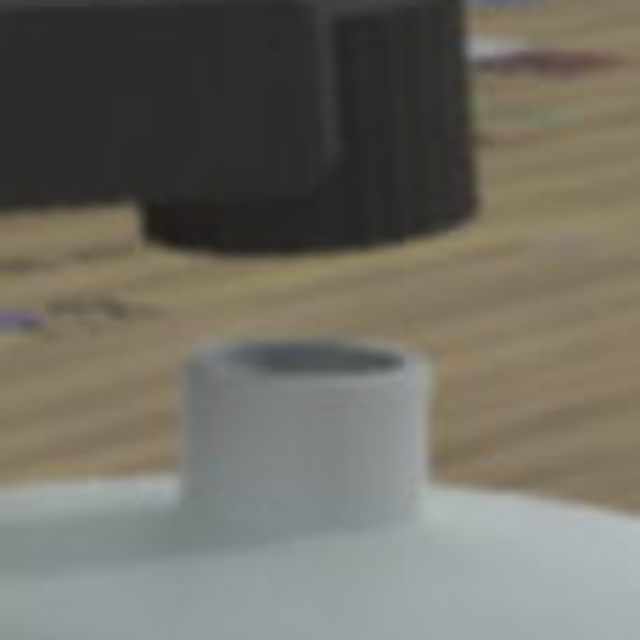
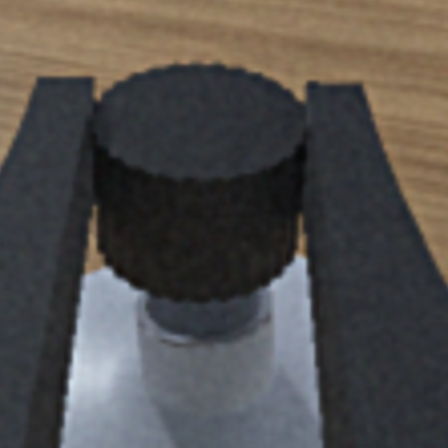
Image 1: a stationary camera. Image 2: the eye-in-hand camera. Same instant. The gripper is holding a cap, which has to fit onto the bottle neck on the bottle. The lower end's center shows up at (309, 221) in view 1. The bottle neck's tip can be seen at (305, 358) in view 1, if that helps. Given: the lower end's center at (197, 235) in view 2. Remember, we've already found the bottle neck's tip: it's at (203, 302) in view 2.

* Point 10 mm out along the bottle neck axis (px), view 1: (309, 206)
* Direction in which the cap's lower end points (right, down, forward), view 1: [0.09, 0.98, 0.18]
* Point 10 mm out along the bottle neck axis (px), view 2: (199, 227)
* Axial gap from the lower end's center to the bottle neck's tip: 9.0 mm
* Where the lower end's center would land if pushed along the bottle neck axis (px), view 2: (201, 302)
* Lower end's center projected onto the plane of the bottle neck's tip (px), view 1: (305, 358)

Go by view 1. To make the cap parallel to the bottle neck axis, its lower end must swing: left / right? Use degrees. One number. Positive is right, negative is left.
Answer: -6

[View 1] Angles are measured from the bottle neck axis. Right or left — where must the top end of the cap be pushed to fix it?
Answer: It must be pushed to the right.

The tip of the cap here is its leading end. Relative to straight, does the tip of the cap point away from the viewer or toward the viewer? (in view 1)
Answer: away

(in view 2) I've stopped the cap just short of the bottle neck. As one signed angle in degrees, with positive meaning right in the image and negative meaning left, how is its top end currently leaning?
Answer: 4°

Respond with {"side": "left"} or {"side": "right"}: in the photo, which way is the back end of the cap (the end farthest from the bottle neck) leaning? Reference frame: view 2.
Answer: {"side": "right"}
